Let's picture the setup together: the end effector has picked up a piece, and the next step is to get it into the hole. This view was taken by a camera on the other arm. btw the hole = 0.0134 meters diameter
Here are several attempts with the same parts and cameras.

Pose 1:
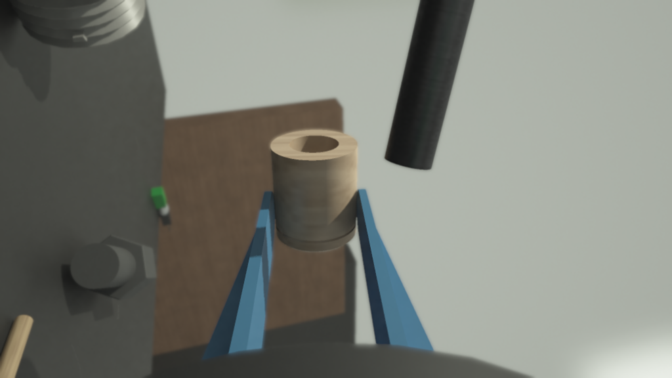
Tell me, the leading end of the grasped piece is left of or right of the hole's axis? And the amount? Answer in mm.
Right, 23 mm
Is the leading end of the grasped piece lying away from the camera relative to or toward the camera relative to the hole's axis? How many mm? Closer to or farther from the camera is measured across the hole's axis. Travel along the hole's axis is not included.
Toward, 20 mm
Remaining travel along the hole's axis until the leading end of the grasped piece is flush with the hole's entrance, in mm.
3 mm

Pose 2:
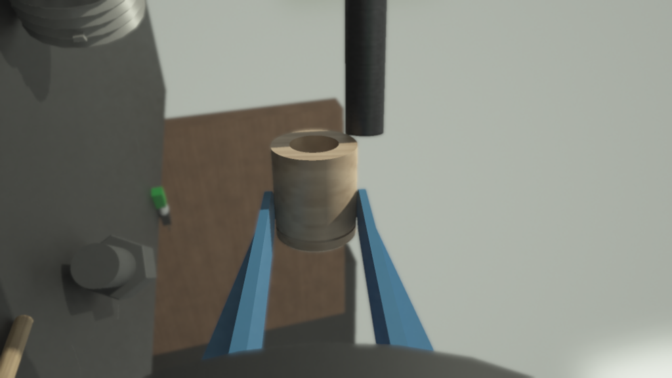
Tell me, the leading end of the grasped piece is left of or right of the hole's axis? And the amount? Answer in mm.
Right, 14 mm
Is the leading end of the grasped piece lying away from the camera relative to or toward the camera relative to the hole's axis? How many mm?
Away, 7 mm
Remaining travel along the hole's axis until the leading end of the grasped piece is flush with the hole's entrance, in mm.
1 mm

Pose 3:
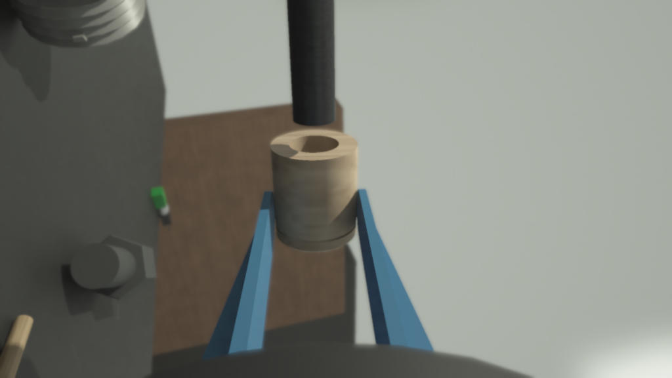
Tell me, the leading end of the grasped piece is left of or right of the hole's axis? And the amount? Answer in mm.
0 mm
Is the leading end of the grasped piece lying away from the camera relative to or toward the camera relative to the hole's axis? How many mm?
Toward, 3 mm
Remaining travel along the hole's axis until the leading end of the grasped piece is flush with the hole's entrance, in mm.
8 mm

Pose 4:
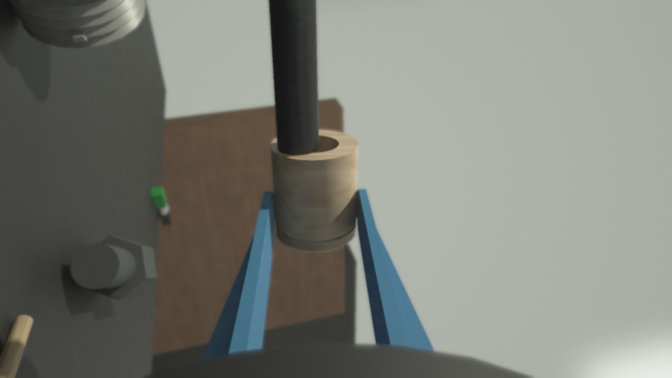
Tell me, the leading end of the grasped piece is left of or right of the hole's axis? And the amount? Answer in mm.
Left, 4 mm
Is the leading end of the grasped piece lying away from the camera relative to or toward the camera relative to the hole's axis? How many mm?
Toward, 3 mm
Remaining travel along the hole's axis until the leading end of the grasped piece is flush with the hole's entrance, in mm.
0 mm

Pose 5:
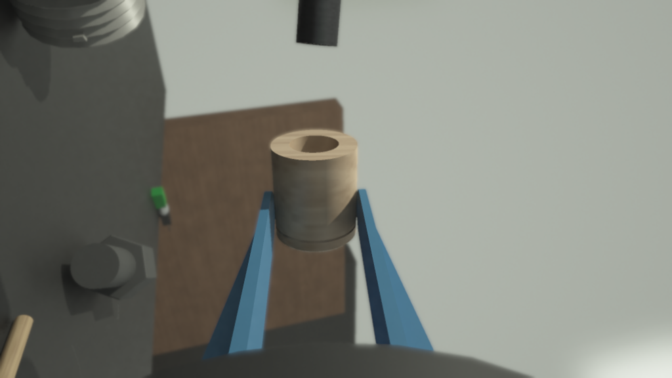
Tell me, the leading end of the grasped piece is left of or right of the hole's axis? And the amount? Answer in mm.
Right, 1 mm
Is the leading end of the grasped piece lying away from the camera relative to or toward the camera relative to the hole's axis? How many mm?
Away, 8 mm
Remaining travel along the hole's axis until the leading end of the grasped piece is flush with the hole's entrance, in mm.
25 mm

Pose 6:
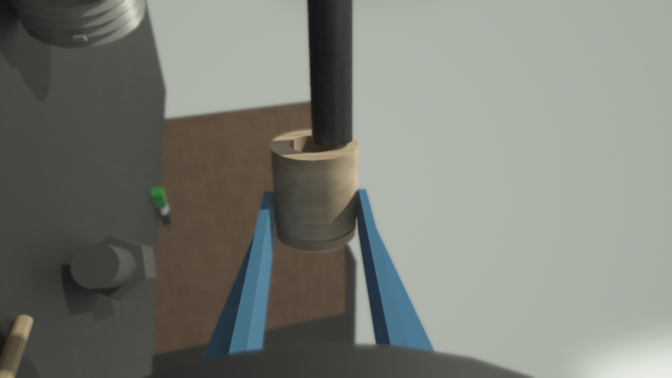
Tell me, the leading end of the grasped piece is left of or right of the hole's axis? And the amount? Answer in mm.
Right, 5 mm
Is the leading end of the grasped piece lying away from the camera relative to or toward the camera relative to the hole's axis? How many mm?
0 mm
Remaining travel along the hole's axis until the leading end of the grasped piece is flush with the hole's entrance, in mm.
1 mm

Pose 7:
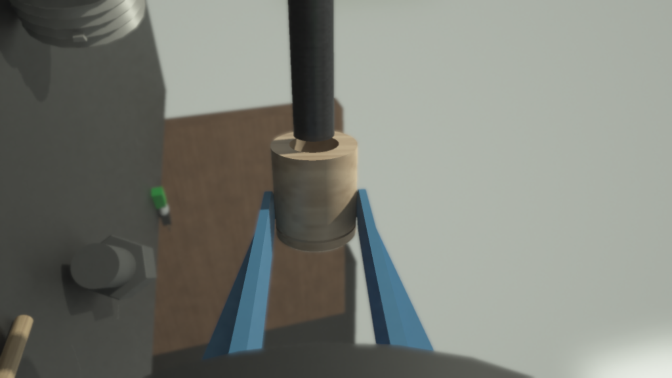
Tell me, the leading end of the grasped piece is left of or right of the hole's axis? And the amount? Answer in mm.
0 mm
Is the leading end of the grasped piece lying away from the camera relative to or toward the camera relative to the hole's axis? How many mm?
0 mm
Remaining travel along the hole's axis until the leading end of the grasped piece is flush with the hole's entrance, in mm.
3 mm

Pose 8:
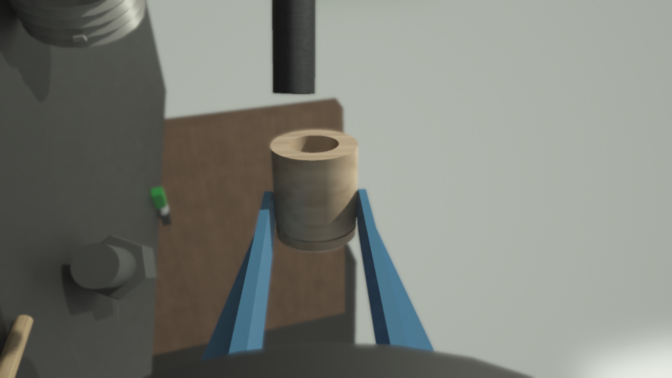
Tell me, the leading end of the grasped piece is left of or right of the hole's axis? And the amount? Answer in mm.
Left, 5 mm
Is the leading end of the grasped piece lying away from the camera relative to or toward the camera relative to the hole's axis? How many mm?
0 mm
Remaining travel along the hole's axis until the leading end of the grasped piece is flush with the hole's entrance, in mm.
14 mm
